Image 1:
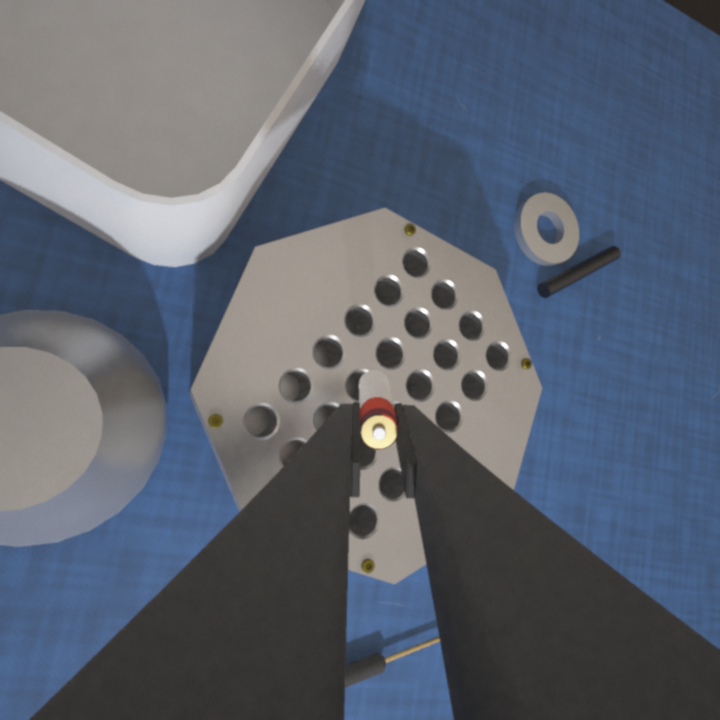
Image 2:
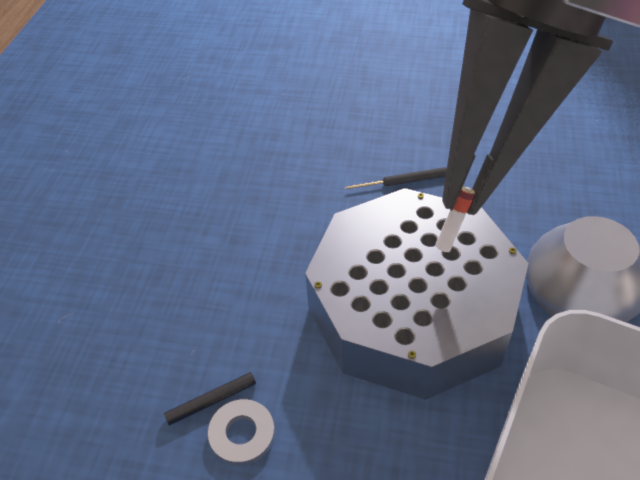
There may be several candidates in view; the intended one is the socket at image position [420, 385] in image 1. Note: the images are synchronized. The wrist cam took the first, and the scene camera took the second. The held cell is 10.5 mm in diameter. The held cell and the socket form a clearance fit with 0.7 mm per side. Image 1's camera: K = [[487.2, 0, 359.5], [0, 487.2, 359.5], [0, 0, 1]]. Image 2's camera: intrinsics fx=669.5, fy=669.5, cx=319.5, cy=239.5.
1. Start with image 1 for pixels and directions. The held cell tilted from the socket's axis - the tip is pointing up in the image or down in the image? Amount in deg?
17.9° up
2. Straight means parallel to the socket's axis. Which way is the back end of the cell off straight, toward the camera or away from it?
Toward the camera, by 22.1°.
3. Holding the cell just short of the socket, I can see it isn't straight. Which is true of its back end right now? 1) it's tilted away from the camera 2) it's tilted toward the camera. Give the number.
2
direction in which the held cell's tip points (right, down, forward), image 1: [0.00, -0.25, 0.97]
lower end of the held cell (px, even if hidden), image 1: (373, 383)
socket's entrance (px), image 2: (396, 270)
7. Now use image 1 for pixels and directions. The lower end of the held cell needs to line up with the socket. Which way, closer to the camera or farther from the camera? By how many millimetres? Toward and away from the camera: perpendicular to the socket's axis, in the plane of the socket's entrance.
29 mm farther
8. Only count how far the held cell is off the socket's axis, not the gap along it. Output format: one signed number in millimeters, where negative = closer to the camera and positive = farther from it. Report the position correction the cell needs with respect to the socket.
29
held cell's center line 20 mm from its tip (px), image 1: (375, 402)
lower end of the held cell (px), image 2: (442, 248)
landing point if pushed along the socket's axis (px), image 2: (439, 268)
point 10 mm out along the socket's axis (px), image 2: (397, 261)
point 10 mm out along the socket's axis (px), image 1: (431, 384)
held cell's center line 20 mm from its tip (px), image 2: (453, 222)
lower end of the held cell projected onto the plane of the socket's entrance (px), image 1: (353, 386)
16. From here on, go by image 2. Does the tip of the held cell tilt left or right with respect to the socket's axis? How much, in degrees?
13.9° left
